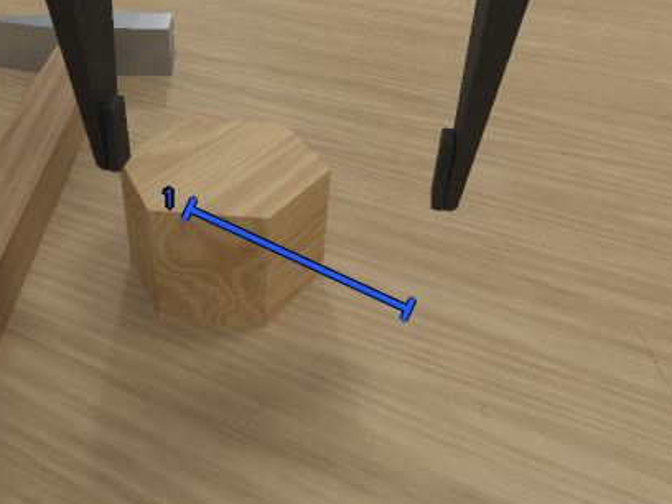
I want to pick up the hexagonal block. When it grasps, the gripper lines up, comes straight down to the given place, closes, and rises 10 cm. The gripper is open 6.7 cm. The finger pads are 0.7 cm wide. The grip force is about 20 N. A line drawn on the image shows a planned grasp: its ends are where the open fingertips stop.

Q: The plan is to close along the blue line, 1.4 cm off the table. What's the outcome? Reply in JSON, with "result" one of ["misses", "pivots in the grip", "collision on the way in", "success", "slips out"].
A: {"result": "collision on the way in"}
